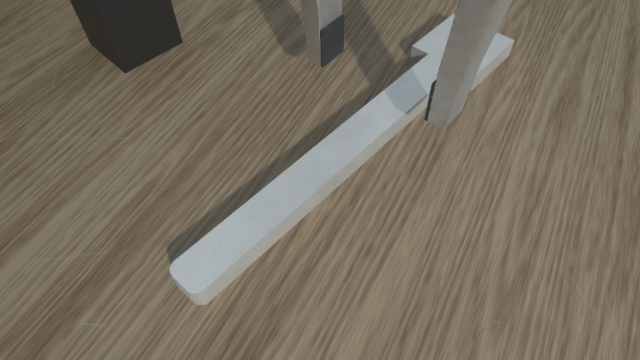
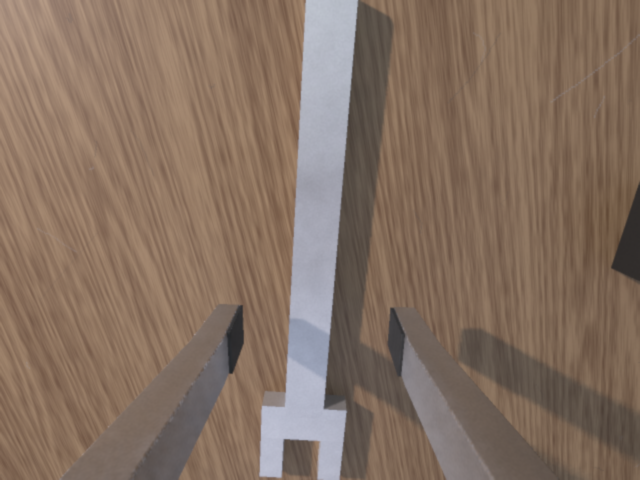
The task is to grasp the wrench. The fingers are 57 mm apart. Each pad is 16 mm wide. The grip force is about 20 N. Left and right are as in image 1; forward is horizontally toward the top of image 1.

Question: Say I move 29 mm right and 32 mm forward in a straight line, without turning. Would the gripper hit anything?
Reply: No.
